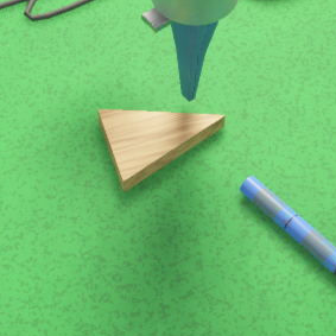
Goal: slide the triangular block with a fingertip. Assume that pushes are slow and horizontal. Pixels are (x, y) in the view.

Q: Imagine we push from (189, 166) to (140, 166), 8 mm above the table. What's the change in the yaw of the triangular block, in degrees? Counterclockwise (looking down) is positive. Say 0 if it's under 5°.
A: -15
